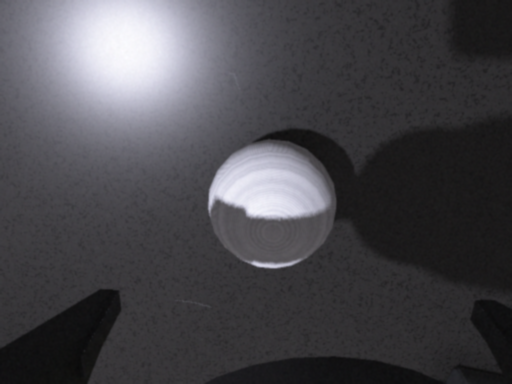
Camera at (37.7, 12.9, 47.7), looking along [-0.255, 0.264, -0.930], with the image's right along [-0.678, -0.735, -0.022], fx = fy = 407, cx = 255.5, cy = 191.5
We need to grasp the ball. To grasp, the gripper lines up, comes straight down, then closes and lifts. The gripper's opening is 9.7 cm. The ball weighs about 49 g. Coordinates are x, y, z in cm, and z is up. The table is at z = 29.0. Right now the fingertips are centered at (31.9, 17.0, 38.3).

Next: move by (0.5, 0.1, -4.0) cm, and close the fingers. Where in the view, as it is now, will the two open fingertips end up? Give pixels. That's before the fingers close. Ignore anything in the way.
(145, 226) and (411, 233)

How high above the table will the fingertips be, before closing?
5.3 cm

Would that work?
No
